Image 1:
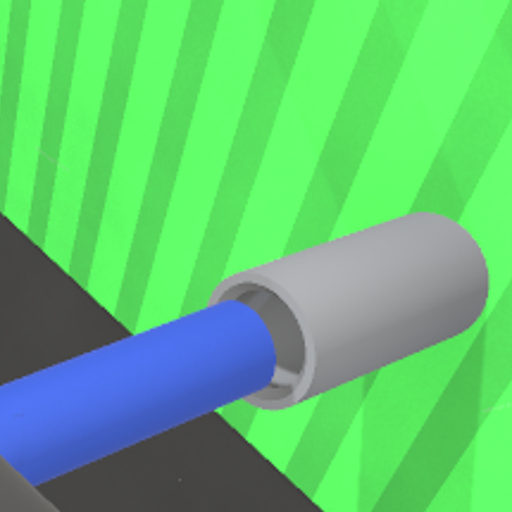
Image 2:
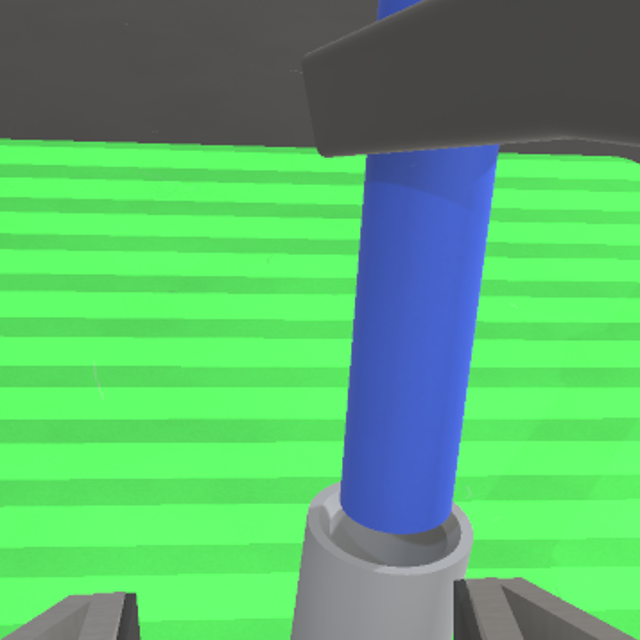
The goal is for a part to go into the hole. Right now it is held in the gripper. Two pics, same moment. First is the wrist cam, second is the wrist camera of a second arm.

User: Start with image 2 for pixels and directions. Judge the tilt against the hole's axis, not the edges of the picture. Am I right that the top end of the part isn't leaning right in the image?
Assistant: Yes
